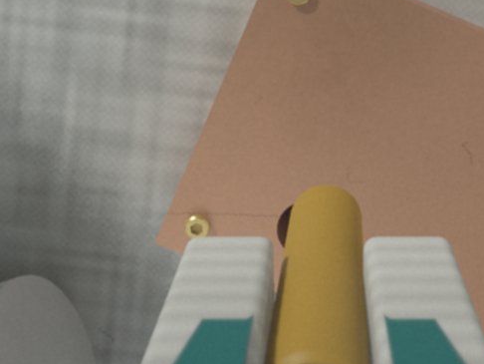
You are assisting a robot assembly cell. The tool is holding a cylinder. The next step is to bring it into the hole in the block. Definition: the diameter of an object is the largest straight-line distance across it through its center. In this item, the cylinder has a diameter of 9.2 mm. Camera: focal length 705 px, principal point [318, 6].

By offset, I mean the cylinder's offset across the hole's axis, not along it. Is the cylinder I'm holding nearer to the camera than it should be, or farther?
It's nearer than it should be.

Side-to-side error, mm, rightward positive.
2.9 mm

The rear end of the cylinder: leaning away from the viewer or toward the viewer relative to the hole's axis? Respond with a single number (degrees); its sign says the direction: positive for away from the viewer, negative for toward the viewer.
1

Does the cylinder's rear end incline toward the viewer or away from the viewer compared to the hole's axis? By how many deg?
1° away
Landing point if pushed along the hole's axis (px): [324, 158]
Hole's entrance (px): [306, 229]
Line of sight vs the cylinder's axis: 24°
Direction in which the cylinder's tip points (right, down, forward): [0.04, -0.14, 0.99]

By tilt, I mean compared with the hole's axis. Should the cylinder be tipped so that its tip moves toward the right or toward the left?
Its tip should move toward the left.

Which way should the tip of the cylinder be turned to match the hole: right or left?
Left
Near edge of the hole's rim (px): [306, 201]
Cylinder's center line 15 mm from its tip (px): [322, 276]
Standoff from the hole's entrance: 23.0 mm
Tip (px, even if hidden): [326, 216]
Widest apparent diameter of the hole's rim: 59 px
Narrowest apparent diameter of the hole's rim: 56 px
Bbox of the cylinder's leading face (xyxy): [295, 187, 357, 246]
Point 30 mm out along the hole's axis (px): [302, 335]
